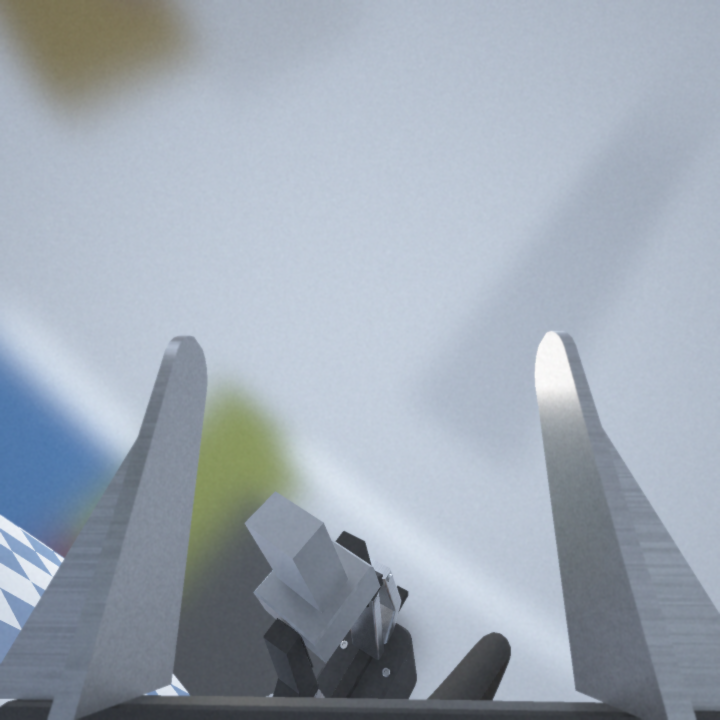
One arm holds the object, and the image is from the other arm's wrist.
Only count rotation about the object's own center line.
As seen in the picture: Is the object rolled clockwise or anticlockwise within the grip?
clockwise

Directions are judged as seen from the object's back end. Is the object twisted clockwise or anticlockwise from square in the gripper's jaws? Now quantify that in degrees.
anticlockwise, 6°

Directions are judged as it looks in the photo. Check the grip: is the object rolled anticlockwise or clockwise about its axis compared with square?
clockwise
